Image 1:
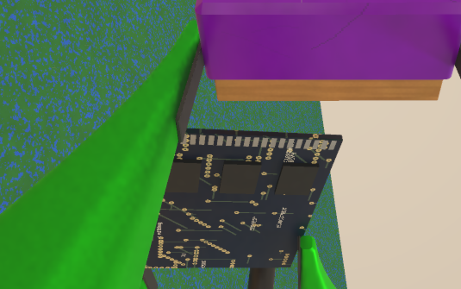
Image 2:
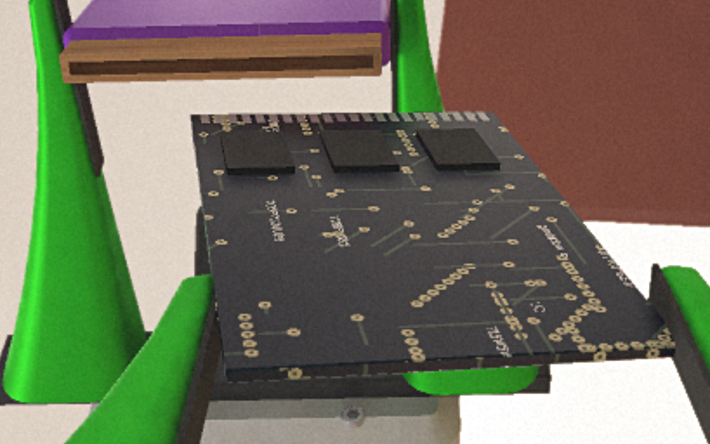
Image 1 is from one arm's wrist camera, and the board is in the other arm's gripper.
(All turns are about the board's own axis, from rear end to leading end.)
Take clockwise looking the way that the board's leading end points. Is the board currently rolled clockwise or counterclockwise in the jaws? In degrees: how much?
4.9° clockwise

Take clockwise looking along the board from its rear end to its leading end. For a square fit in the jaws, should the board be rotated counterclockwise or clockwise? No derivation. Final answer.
counterclockwise

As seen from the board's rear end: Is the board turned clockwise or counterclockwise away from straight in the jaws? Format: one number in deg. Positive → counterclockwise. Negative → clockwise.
-4.9

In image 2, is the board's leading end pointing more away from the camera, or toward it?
away
